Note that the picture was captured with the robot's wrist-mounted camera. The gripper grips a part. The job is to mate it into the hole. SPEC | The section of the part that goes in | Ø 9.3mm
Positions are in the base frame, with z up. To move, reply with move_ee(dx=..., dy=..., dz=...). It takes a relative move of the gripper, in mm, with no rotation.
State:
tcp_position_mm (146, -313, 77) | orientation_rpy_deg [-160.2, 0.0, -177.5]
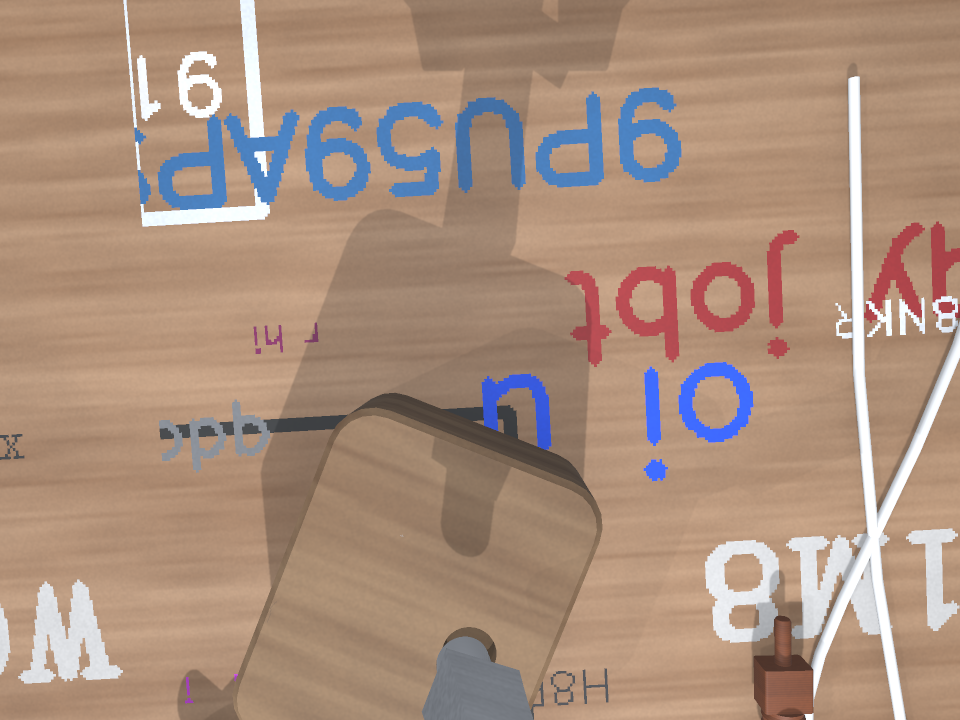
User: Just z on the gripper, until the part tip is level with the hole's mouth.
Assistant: move_ee(dx=0, dy=0, dz=-12)
